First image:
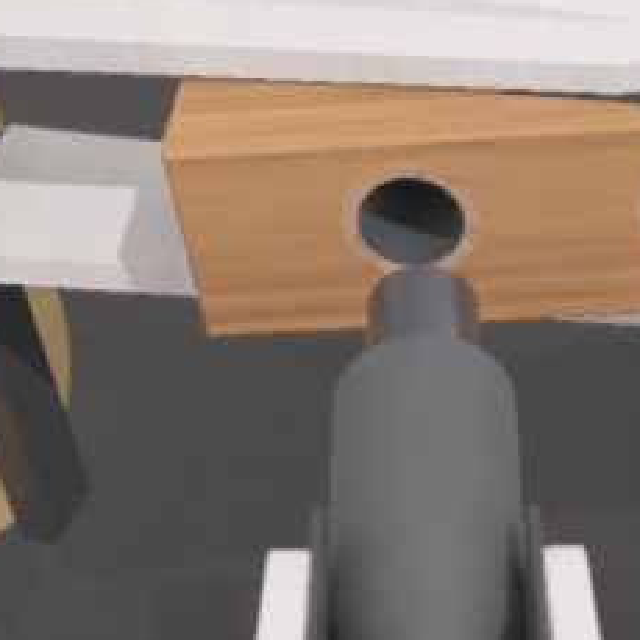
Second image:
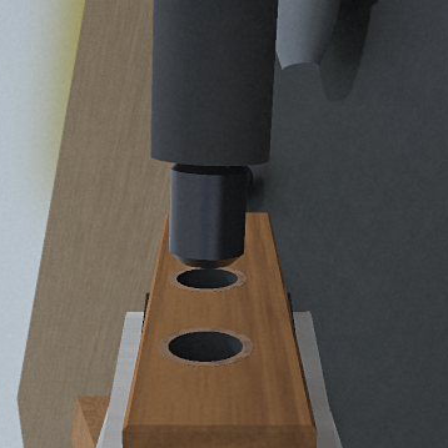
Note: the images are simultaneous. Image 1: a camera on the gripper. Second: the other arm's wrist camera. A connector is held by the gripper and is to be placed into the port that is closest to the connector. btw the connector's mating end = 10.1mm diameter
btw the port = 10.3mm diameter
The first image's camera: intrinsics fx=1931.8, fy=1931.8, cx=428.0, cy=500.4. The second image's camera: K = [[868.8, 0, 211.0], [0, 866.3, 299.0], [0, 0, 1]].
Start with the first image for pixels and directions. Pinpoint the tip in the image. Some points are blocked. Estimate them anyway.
[422, 297]

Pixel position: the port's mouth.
[410, 222]

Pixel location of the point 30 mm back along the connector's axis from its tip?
[426, 540]

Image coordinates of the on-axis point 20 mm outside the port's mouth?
[393, 357]

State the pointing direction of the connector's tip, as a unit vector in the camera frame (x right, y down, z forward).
[-0.01, -0.72, 0.70]

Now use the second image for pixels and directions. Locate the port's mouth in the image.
[205, 346]

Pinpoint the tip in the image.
[206, 261]

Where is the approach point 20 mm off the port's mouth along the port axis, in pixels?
[204, 205]

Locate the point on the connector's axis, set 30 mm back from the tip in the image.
[214, 29]

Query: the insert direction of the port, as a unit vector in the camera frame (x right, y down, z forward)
[0.01, 0.93, 0.36]

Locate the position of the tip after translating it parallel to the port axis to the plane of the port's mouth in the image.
[206, 340]

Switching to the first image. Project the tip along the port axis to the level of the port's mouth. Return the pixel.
[431, 222]

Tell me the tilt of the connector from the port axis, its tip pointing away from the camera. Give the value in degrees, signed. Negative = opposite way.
-1.4

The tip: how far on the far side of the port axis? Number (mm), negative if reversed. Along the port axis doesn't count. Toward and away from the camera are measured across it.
0

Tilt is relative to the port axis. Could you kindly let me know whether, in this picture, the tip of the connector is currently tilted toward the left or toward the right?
The tip is tilted toward the left.
